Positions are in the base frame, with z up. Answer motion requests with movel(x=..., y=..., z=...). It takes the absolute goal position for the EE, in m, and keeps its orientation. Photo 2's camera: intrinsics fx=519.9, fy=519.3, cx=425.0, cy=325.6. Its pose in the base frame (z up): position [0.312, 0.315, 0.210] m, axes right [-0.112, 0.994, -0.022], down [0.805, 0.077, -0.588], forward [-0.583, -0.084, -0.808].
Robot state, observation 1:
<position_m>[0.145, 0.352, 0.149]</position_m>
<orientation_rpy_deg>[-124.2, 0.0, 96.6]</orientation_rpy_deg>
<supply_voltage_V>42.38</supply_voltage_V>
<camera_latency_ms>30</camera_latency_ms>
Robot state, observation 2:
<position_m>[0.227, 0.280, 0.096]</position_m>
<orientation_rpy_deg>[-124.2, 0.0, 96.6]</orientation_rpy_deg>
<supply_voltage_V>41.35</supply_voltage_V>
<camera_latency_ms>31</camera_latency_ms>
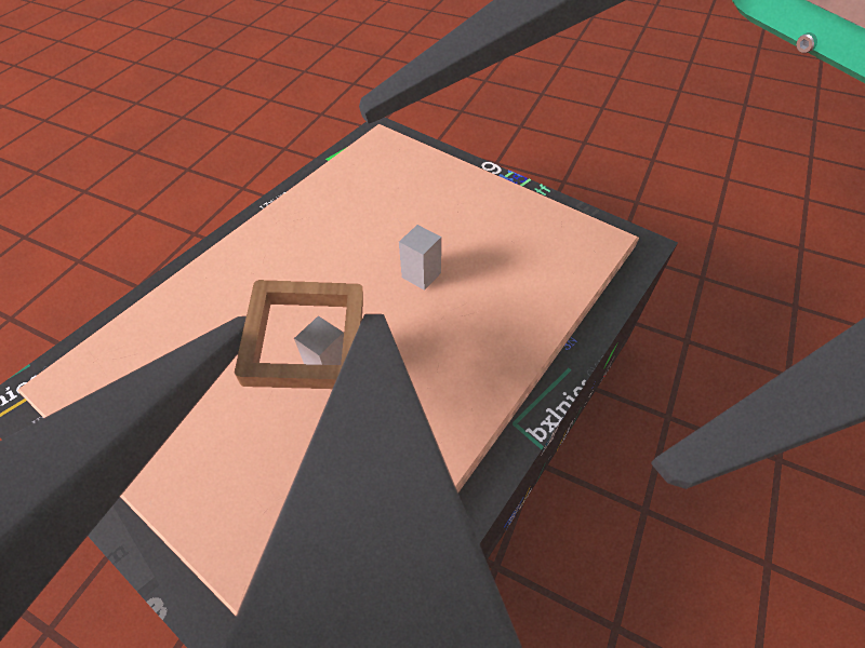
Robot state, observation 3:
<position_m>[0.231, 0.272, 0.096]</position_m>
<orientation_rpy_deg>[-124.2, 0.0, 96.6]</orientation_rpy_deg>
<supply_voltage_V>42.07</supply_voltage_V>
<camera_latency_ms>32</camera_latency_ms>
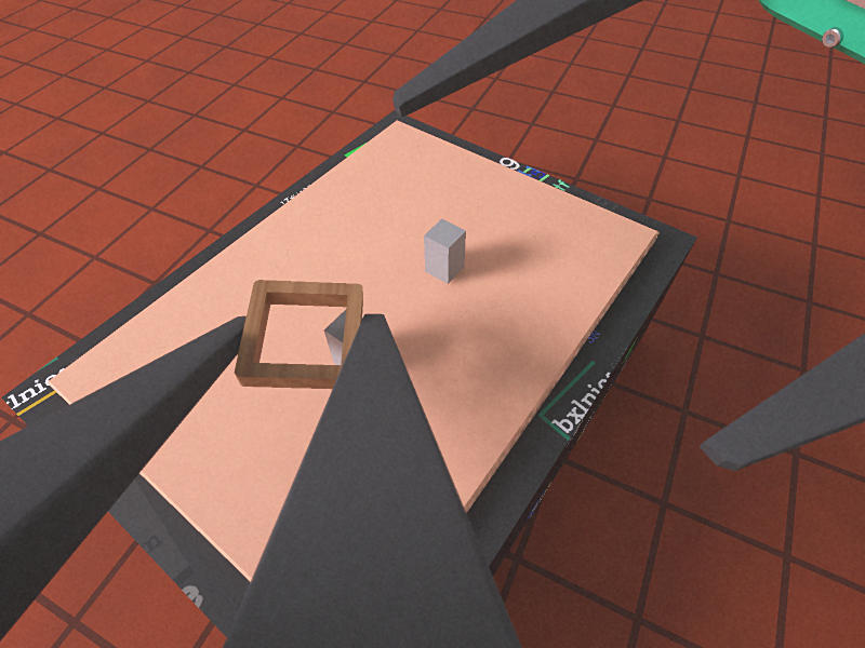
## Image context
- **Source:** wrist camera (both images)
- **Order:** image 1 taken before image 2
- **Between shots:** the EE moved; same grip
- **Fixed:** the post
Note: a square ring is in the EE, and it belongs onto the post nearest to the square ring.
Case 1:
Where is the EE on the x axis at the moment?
0.231 m
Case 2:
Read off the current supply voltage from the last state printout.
42.07 V
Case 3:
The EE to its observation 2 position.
movel(x=0.227, y=0.280, z=0.096)
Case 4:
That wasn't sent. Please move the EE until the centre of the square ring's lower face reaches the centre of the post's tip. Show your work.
Now at [0.231, 0.272, 0.096]
Move by [-0.011, 0.008, -0.009]
x: 0.231 - 0.011 = 0.220
y: 0.272 + 0.008 = 0.280
z: 0.096 - 0.009 = 0.087
Answer: movel(x=0.220, y=0.280, z=0.087)
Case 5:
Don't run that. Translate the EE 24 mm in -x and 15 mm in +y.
movel(x=0.207, y=0.287, z=0.096)
